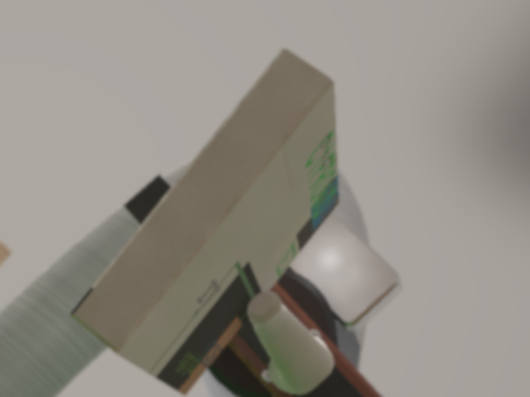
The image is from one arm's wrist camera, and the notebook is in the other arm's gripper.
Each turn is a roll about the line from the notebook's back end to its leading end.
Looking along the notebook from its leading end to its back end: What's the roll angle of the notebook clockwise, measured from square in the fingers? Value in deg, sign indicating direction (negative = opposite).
-10.5
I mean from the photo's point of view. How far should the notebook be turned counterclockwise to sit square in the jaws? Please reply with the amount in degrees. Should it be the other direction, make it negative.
-10.5
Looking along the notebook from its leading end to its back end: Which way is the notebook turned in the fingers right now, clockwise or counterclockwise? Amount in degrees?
10.5° counterclockwise
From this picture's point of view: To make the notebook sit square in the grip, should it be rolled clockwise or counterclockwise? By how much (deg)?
10.5° clockwise
